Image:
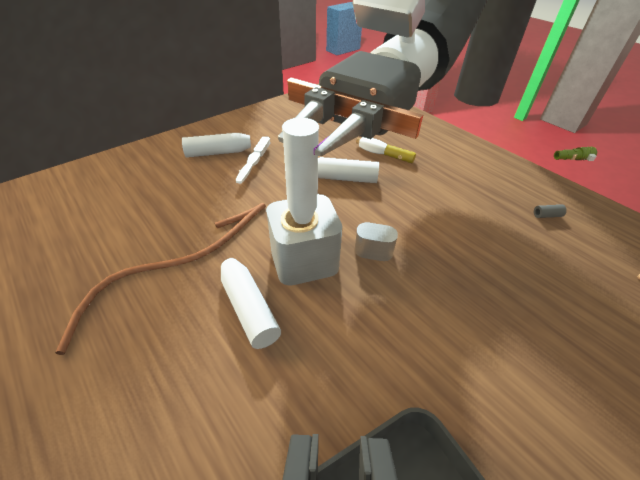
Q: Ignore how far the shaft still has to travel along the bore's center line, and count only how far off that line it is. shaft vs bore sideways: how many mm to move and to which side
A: 2.4 mm, left
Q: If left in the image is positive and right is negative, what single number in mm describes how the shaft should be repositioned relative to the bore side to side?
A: +2.4 mm
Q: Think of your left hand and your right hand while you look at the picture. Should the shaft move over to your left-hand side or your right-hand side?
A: It should move over to the left-hand side.
